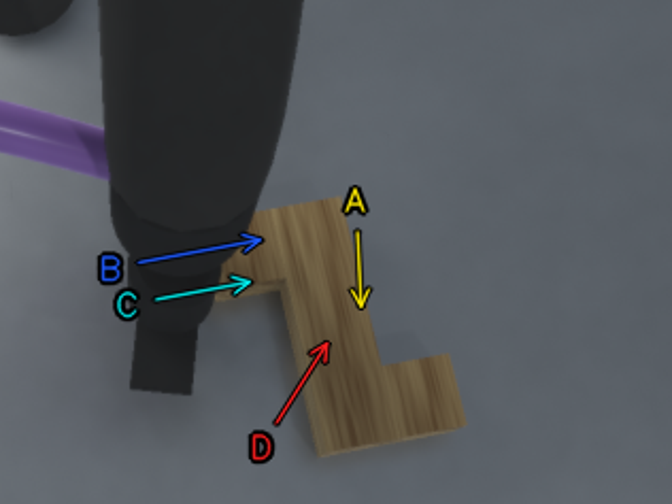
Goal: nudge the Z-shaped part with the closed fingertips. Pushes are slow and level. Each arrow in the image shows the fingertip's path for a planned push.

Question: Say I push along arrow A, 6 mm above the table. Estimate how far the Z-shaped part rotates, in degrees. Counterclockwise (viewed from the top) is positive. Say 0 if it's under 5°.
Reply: 0
